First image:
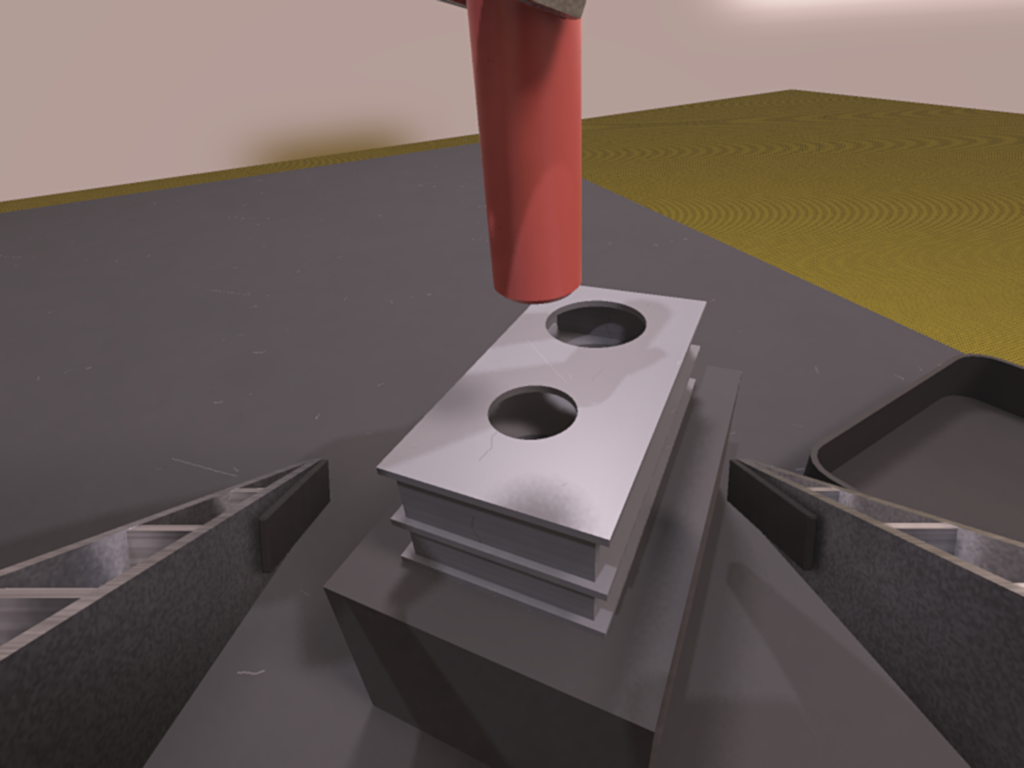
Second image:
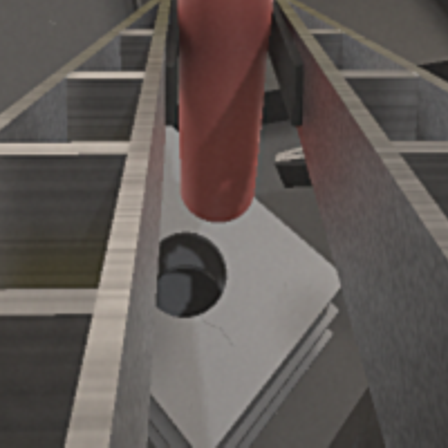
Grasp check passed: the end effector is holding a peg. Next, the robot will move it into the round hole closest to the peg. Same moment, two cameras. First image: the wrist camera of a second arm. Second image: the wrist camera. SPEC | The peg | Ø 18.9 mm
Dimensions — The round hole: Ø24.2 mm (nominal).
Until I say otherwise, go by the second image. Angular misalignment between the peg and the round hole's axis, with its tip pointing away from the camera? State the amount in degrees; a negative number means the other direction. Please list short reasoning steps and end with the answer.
If it were straight, the peg would be seen about 34° from end-on
It's seen about 34° from end-on
Its back end leans 34 - 34 = 0°
So: 0
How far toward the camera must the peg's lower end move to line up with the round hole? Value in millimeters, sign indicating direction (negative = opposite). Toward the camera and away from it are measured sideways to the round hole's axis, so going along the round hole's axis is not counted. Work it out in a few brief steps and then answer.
The second image: tip at (217, 191), round hole at (185, 272)
The first image: tip at (537, 288), round hole at (532, 410)
Let g be the gap along the axis, d the offset away from the second image's camera, and s the offset to the right in the second image
s ≈ 8.2 mm
In the second image it looks 17.9 mm out along the axis: 0.46 g + 0.89 d - 0.04 s = 17.9
In the first image it looks 26.4 mm out along the axis: 0.8 g + 0.19 d - 0.57 s = 26.4
Solving: g = 38.7 mm, d = 0.5 mm
So: 0.5
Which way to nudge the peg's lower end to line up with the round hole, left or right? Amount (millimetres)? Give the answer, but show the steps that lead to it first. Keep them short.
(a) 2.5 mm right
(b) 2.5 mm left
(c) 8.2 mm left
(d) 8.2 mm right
Tip at (217, 191), round hole at (185, 272)
Gap along the axis ≈ 38.9 mm
Pushed straight in, it lands at (213, 272)
Its miss has a component of 28.4 px right
Scale that way ≈ 3.47 px/mm
Offset = 28.4 / 3.47 = 8.2 mm
So: c
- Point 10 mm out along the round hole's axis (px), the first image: (530, 379)
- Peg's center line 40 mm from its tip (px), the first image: (527, 78)
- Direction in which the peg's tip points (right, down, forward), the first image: [0.07, 0.83, 0.56]
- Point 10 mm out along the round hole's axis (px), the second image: (185, 253)
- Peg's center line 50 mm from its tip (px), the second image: (223, 48)
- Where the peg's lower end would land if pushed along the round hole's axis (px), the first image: (544, 428)
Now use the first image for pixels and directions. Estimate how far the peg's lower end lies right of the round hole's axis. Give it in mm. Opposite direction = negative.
2.8
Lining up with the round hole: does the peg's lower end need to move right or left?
Left
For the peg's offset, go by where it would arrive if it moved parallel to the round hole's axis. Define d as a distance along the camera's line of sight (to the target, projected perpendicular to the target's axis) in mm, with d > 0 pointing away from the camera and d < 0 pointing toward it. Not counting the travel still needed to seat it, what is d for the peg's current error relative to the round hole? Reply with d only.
-7.7
